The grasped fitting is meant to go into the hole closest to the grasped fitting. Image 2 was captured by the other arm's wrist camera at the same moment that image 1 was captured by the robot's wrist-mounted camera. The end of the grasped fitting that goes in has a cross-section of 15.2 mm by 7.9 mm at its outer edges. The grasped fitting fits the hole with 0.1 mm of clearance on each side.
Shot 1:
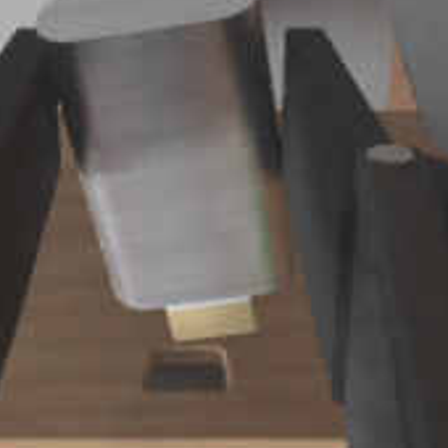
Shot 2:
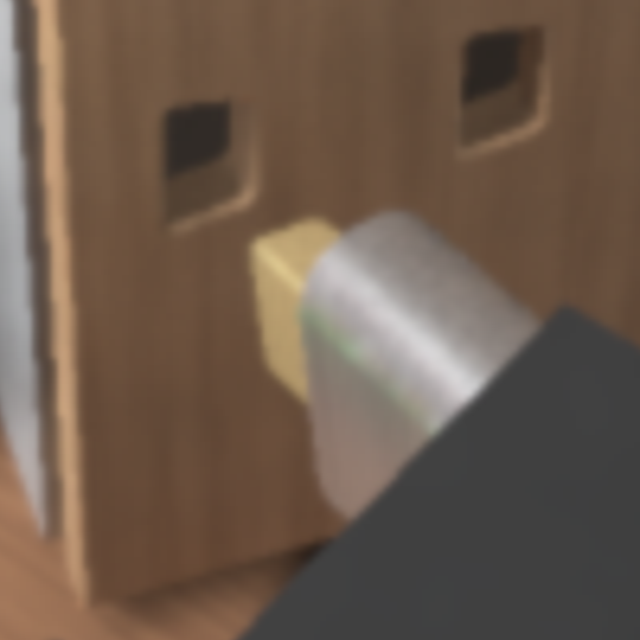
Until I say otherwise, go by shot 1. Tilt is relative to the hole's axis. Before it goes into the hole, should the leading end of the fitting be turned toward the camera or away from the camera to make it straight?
away
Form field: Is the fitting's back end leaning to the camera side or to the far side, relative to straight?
The back end leans 15.2° to the far side.
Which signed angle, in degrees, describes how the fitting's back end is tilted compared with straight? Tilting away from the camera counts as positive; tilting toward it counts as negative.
+15.2°
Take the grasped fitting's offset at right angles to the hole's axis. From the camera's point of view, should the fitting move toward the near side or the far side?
Toward the near side.
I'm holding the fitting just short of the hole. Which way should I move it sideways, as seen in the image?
Left.
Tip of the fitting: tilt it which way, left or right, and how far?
10.0° to the left
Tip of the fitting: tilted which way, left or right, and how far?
10.0° to the right
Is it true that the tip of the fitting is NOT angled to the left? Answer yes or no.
yes
